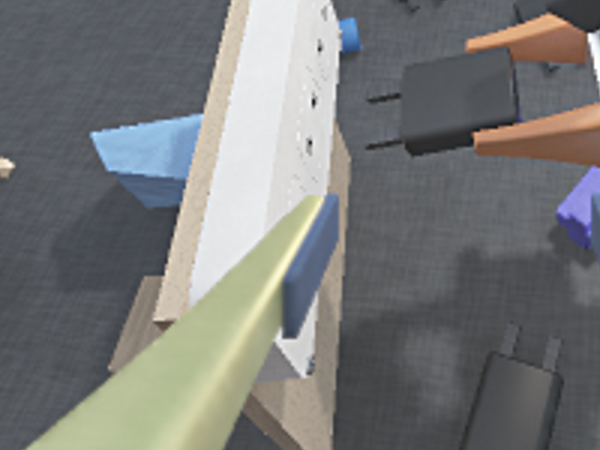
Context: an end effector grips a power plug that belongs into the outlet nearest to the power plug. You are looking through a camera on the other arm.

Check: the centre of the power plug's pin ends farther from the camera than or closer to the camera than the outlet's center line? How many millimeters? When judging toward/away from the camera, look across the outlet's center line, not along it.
Hard to tell from this view: somewhere between 12.0 mm closer and 9.0 mm farther. I'd look again from closer, or from another side.
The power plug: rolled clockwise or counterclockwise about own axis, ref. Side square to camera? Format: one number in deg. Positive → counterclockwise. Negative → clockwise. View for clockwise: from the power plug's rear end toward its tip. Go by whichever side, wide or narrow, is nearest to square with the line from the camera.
-35
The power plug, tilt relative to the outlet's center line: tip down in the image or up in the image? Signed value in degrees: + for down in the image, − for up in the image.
4
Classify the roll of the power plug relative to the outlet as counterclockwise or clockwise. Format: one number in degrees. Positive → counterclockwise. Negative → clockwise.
1
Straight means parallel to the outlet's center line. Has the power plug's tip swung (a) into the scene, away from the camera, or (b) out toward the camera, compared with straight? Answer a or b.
a
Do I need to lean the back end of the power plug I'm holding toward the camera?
No.
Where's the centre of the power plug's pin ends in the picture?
(366, 118)
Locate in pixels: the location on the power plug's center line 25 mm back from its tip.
(424, 106)
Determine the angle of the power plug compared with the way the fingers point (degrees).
8
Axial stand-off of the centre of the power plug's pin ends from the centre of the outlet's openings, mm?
24.1 mm
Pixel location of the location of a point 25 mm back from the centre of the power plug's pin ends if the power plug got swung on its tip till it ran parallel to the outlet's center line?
(426, 111)
